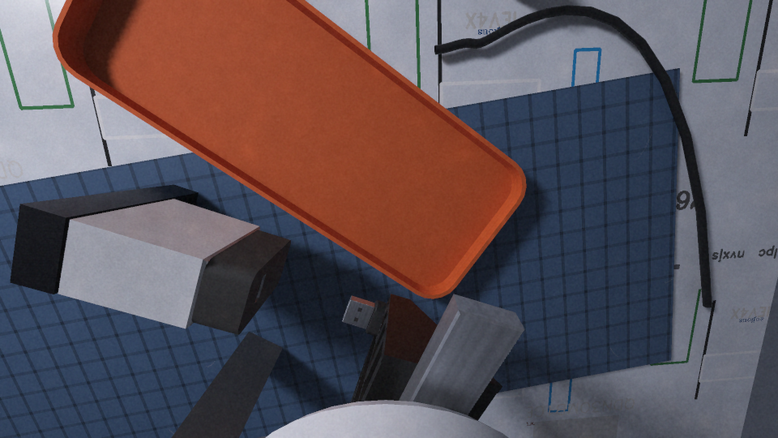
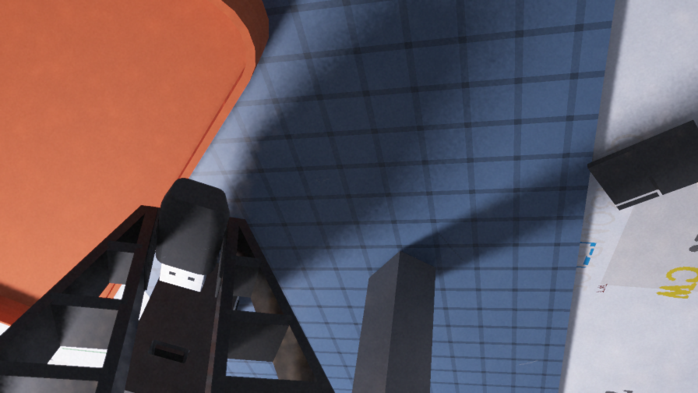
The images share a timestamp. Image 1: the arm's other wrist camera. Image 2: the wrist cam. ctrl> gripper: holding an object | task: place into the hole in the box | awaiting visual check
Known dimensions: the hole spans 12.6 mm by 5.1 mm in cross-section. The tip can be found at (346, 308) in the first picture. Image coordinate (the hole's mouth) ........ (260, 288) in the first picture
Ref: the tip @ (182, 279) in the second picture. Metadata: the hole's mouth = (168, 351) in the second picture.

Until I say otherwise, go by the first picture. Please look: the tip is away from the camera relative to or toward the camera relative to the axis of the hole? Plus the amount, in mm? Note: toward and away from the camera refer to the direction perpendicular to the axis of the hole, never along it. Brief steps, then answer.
The first picture: tip at (346, 308), hole at (260, 288)
The second picture: tip at (182, 279), hole at (168, 351)
Let g be the gap along the axis, d the offset away from the first picture's camera, and s the offset downward in the first picture
s ≈ -2.3 mm
In the first picture it looks 39.1 mm out along the axis: 0.98 g + 0.2 d = 39.1
In the second picture it looks 0.9 mm across the axis (right is positive): 0.67 d + 0.74 s = 0.9
Solving: g = 39.1 mm, d = 3.9 mm
Answer: Away, 3.9 mm
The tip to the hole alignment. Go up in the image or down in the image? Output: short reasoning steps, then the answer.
Tip at (346, 308), hole at (260, 288)
Gap along the axis ≈ 39.1 mm
Pushed straight in, it lands at (264, 283)
Its miss has a component of 5.6 px up in the image
Scale that way ≈ 2.38 px/mm
Offset = 5.6 / 2.38 = 2.4 mm
Answer: Down
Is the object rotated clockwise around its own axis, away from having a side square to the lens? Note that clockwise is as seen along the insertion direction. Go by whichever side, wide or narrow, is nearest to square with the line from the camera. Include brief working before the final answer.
Across its tip, its midline runs from (342, 319) to (351, 297)
Square to the camera, that would run from (342, 321) to (350, 295)
So it's rolled about 29° counterclockwise
Answer: No
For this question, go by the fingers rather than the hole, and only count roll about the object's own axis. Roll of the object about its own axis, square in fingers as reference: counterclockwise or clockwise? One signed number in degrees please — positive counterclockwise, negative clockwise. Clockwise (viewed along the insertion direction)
-11
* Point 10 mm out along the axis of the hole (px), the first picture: (282, 295)
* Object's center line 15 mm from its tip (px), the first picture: (376, 318)
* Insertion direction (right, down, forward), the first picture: [-0.94, -0.32, -0.11]
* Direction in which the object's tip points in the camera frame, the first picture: [-0.94, -0.33, -0.12]
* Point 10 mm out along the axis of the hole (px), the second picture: (170, 338)
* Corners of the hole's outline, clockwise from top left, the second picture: (153, 339), (190, 349), (184, 363), (147, 353)
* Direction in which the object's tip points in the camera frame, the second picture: [-0.31, 0.62, 0.72]
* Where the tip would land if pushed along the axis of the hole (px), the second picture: (173, 338)
